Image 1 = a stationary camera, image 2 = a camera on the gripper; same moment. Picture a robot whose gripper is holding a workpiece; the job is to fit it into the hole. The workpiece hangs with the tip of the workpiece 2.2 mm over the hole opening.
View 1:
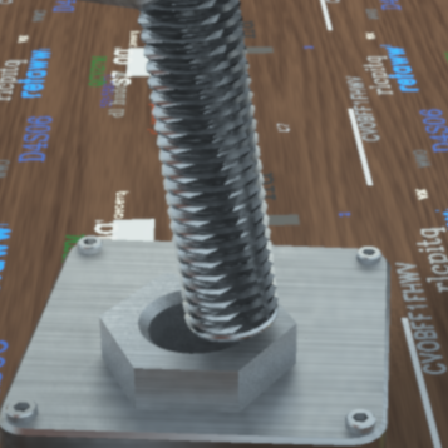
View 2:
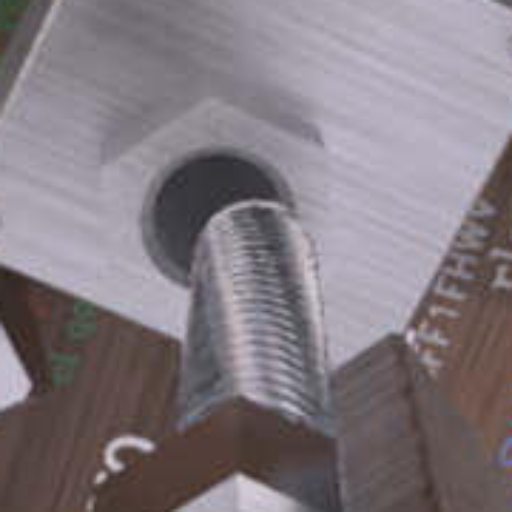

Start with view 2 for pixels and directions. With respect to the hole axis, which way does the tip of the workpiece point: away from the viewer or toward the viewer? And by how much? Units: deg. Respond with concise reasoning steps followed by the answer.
Tip at (257, 256)
50 mm back along its center line: (255, 408)
If it were straight, that would be at (296, 423)
The difference has a component of 22.2 px toward the viewer
At about 7.35 px/mm, that's 22.2 / 7.35 = 3.0 mm
Its tail end leans asin(3.0 / 50) = 3° that way, so its tip points away from the viewer
Answer: 3 degrees away

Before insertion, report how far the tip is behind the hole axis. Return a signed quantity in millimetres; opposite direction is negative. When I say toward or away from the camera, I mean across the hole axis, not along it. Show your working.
View 2: tip at (257, 256), hole at (218, 221)
View 1: tip at (233, 317), hole at (198, 319)
Let g be the gap along the axis, d the offset away from view 2's camera, and s the offset to the right in view 2
s ≈ 4.9 mm
In view 2 it looks 6.4 mm out along the axis: 0.39 g + 0.92 d - 0.02 s = 6.4
In view 1 it looks 0.2 mm out along the axis: 0.83 g - 0.48 d + 0.27 s = 0.2
Solving: g = 2.2 mm, d = 6.1 mm
Answer: 6.1

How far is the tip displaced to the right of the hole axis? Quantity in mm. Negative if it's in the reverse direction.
4.9

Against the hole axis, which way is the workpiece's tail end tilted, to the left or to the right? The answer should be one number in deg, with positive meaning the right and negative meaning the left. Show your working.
Tip at (257, 256)
50 mm back along its center line: (255, 408)
If it were straight, that would be at (296, 423)
The difference has a component of 37.0 px to the left
At about 8.01 px/mm, that's 37.0 / 8.01 = 4.6 mm
Its tail end leans asin(4.6 / 50) = 5° that way, so its tip points to the right
Answer: -5
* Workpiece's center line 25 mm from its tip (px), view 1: (218, 214)
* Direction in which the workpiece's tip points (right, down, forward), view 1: [0.05, 0.90, 0.44]
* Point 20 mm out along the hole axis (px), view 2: (228, 275)
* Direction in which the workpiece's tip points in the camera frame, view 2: [0.06, -0.14, 0.99]
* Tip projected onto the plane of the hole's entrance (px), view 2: (255, 250)
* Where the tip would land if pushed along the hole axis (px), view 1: (233, 326)

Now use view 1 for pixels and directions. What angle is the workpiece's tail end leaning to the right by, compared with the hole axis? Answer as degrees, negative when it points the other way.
-6
